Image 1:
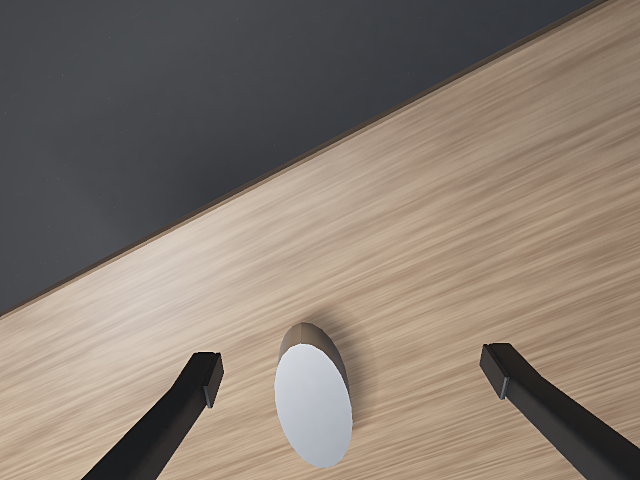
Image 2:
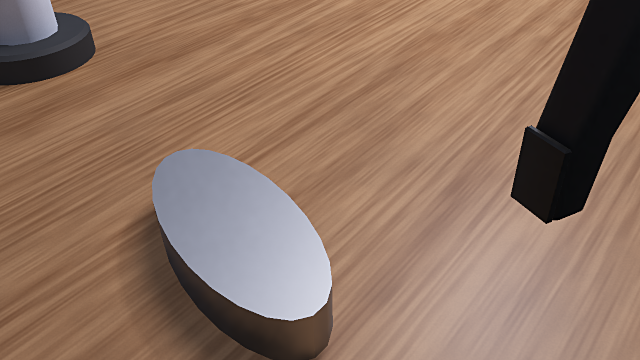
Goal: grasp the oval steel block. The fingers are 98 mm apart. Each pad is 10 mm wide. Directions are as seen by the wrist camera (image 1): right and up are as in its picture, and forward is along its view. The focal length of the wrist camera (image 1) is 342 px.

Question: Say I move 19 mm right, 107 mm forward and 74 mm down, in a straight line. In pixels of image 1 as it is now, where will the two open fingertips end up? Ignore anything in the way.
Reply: (293, 414) and (435, 409)

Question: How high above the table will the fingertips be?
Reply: 30 mm

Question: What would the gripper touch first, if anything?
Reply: Nothing

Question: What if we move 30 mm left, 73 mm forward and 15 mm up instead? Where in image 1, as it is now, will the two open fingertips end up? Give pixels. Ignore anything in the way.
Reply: (207, 293) and (372, 288)

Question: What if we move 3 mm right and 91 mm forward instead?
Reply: (267, 311) and (418, 307)
